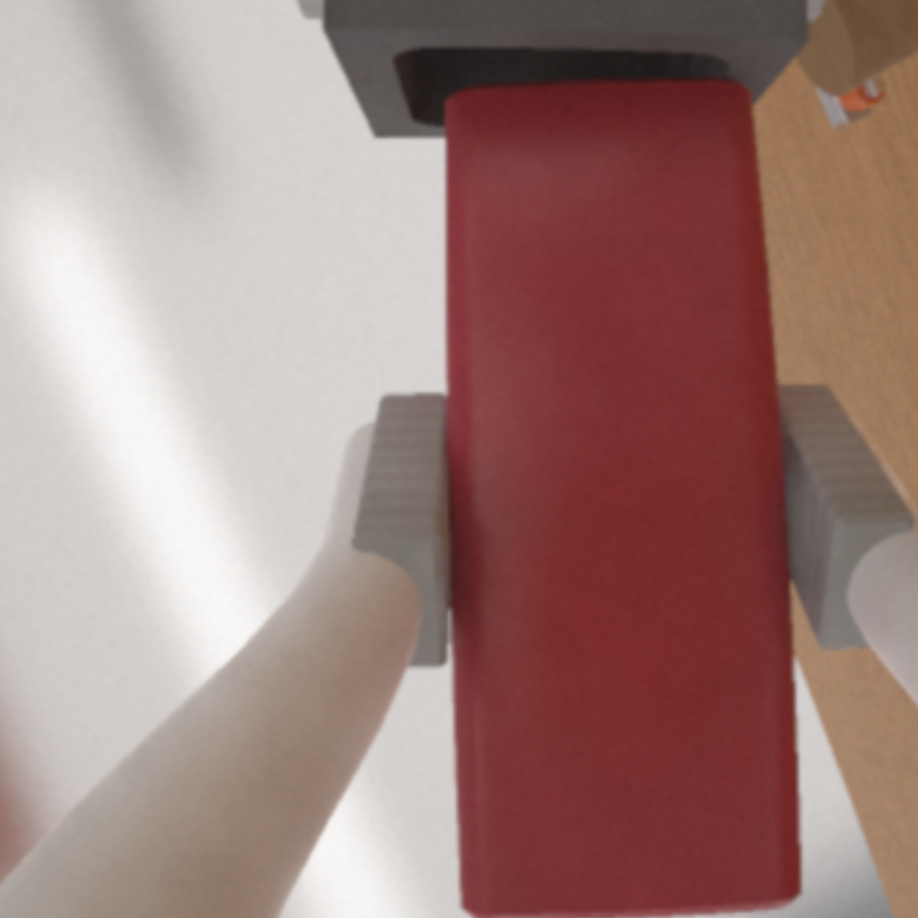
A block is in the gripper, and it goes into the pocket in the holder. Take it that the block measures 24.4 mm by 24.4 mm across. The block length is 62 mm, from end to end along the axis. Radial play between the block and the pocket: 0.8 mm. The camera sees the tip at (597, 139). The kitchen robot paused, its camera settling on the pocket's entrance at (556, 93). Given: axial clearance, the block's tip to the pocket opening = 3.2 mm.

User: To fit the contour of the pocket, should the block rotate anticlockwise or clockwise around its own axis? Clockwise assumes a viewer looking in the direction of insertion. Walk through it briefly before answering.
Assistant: Across its tip, its midline runs from (465, 145) to (728, 136)
Matched to the pocket, that would run from (464, 141) to (726, 139)
So it's rolled about 4° anticlockwise
Answer: Clockwise
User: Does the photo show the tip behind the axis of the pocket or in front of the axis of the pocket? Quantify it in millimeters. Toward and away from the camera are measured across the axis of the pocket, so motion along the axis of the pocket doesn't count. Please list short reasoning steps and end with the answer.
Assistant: Tip at (597, 139), pocket at (556, 93)
Gap along the axis ≈ 3.2 mm
Pushed straight in, it lands at (597, 104)
Its miss has a component of 10.3 px away from the viewer
Scale that way ≈ 2.97 px/mm
Offset = 10.3 / 2.97 = 3.5 mm
Answer: Behind, 3.5 mm
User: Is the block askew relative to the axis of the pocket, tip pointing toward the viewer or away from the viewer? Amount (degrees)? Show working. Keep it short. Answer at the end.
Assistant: If it were straight, the block would be seen about 77° from end-on
It's seen about 66° from end-on
Its back end leans 77 - 66 = 11° toward the viewer, so its tip points away from the viewer
Answer: Away, 11°
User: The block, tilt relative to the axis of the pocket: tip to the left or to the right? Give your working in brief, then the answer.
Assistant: Tip at (597, 139)
50 mm back along its center line: (622, 736)
If it were straight, that would be at (591, 715)
The difference has a component of 27.4 px to the right
At about 12.09 px/mm, that's 27.4 / 12.09 = 2.3 mm
Its back end leans asin(2.3 / 50) = 3° that way, so its tip points to the left
Answer: Left
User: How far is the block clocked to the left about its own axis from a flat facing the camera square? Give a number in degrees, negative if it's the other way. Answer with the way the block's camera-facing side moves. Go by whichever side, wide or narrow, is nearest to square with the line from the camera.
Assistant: -2
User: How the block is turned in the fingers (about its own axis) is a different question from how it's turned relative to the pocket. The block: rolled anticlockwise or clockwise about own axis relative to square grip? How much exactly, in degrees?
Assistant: Anticlockwise, 4°
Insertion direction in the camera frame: [0.01, -1.00, 0.03]
